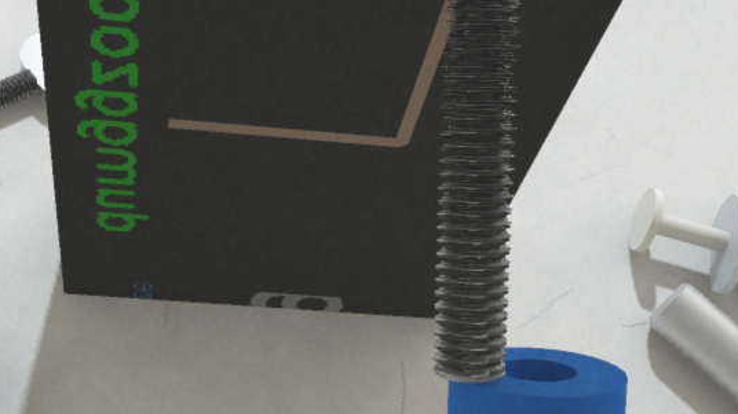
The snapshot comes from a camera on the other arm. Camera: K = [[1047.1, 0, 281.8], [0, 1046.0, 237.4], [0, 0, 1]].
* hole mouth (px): [536, 370]
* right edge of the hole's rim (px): [577, 372]
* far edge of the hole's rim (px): [535, 359]
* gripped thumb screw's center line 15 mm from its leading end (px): [476, 152]
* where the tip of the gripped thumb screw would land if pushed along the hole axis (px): [468, 376]
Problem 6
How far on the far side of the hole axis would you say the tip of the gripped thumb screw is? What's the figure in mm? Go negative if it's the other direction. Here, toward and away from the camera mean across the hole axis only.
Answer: -2.6
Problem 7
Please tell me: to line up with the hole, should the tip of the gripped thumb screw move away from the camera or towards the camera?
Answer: away
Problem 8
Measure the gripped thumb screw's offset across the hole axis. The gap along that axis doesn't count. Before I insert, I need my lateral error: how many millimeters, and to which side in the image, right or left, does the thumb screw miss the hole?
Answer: 4.5 mm, left
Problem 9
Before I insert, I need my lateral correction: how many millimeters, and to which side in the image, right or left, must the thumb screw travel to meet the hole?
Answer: 4.5 mm, right
